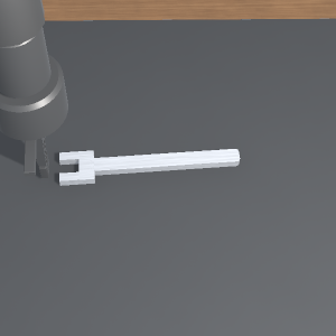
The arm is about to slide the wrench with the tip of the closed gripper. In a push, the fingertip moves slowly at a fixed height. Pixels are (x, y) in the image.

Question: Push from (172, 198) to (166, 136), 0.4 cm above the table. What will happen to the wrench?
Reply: It slides, and turns counterclockwise by about 30° (seen from above).
